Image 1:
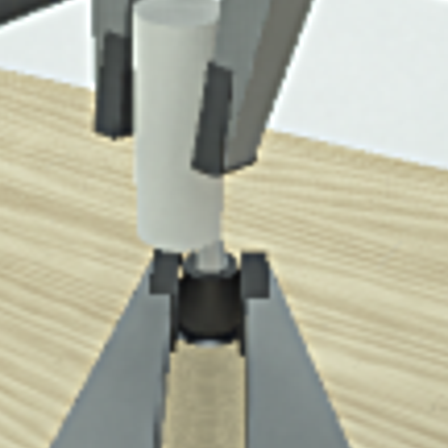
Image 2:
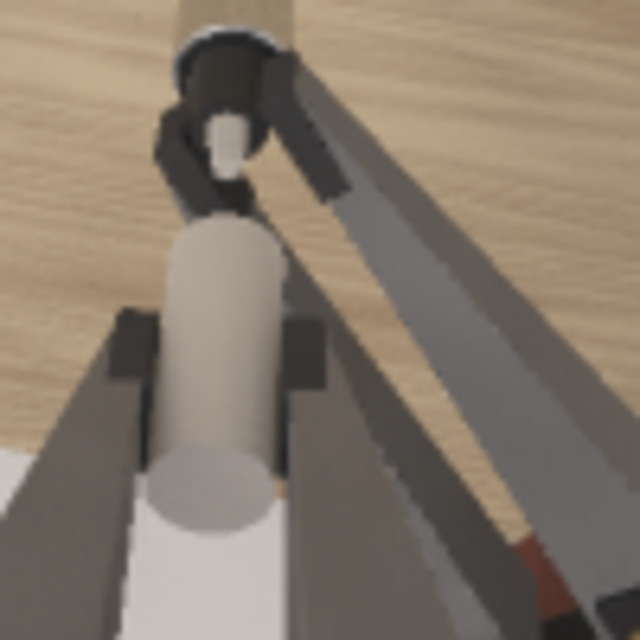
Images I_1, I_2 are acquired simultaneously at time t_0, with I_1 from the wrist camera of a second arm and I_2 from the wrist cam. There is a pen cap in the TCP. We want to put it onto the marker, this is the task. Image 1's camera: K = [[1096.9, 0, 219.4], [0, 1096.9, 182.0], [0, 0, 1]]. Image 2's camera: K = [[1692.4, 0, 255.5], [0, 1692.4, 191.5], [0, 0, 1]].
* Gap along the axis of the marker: 5.2 mm
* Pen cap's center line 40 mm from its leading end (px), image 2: (210, 482)
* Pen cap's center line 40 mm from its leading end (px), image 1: (180, 15)
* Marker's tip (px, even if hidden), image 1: (211, 226)
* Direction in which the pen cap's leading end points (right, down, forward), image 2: [0.03, -0.61, 0.79]
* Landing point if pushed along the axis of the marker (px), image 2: (228, 233)
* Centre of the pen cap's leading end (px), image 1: (179, 229)

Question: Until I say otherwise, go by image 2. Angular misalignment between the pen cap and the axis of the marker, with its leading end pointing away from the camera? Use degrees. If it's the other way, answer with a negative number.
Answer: 0

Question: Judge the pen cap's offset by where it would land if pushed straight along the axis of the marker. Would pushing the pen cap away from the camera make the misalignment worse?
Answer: Yes
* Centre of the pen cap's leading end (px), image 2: (226, 258)
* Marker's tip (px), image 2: (226, 168)
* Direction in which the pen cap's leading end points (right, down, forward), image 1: [-0.02, 0.87, 0.50]
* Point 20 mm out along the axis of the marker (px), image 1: (214, 131)

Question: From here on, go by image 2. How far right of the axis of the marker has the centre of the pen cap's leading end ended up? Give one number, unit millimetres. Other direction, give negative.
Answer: 0.6
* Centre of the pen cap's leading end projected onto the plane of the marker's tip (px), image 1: (179, 253)

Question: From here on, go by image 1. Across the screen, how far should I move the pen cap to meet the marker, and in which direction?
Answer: 5.8 mm to the right

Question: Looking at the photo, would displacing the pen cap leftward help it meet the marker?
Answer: No
